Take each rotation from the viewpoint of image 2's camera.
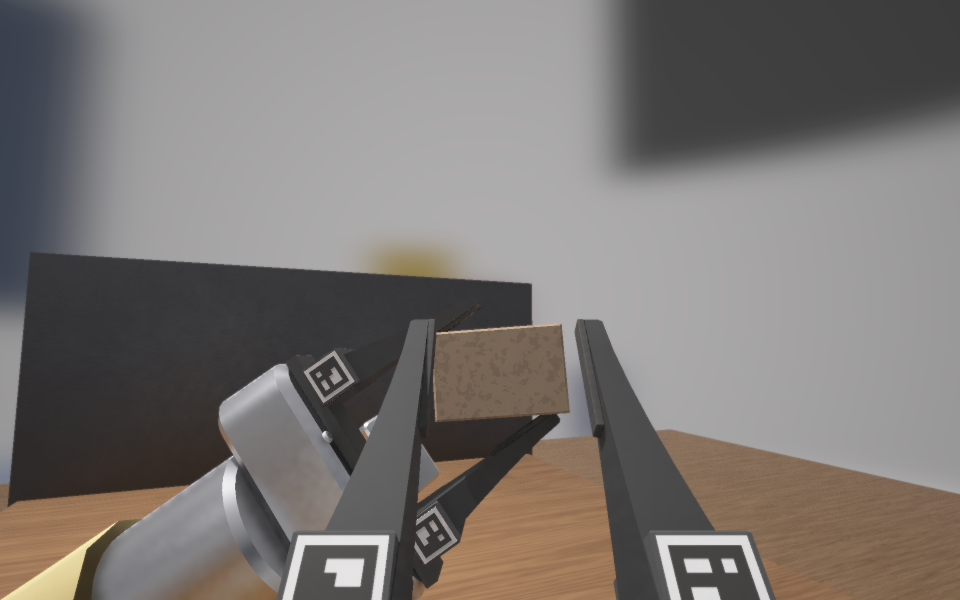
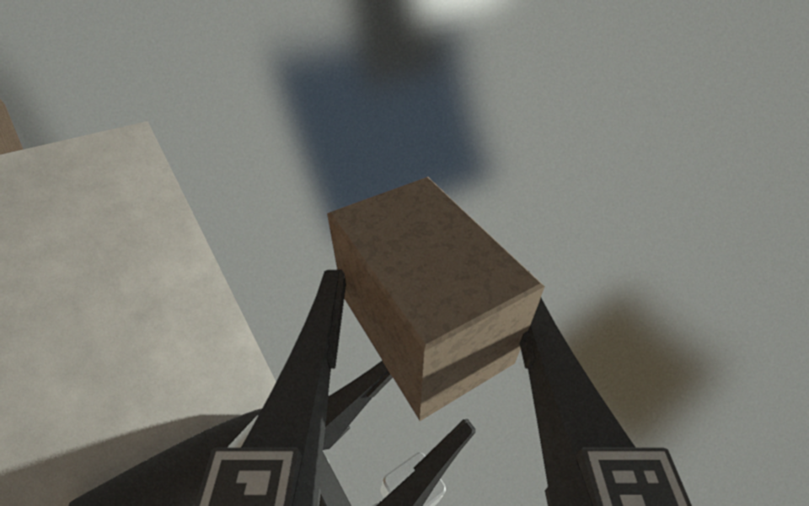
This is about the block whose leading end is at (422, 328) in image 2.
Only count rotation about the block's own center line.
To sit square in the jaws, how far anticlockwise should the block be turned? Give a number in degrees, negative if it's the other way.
-31
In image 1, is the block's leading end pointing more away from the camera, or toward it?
toward
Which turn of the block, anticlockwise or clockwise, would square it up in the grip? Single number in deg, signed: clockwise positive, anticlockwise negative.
31
